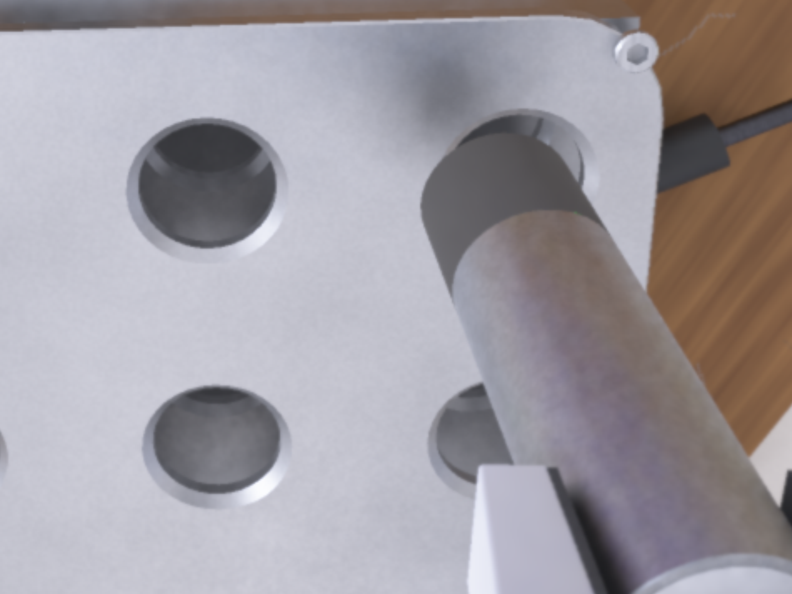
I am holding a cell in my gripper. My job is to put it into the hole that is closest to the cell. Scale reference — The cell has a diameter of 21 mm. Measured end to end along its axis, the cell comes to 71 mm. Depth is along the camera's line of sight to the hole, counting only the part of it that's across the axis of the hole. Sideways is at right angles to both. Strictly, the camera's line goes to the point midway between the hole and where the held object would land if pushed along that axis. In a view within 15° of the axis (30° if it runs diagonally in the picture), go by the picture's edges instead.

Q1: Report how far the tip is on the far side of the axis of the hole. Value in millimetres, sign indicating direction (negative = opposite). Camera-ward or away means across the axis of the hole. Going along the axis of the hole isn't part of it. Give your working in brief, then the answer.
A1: Tip at x=495, y=198, hole at x=517, y=183
Gap along the axis ≈ 17.6 mm
Pushed straight in, it lands at x=470, y=144
Its miss has a component of 55.2 px toward the camera
Scale that way ≈ 5.93 px/mm
Offset = 55.2 / 5.93 = 9.3 mm
Answer: -9.3
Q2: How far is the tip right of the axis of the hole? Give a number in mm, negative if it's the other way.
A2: -3.6
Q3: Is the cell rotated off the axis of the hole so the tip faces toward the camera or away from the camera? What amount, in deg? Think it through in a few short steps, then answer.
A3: If it were straight, the cell would be seen about 30° from end-on
It's seen about 36° from end-on
Its rear end leans 36 - 30 = 6° away from the camera, so its tip points toward the camera
Answer: 6° toward
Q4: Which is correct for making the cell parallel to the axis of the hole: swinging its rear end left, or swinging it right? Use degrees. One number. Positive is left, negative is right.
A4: 1
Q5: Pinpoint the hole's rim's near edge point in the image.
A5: x=489, y=126
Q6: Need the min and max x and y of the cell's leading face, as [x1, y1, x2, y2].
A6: [420, 131, 571, 262]
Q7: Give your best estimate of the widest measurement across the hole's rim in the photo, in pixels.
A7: 143
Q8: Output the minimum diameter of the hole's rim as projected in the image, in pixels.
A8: 124
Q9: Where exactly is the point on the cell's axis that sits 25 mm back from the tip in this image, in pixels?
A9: x=552, y=313
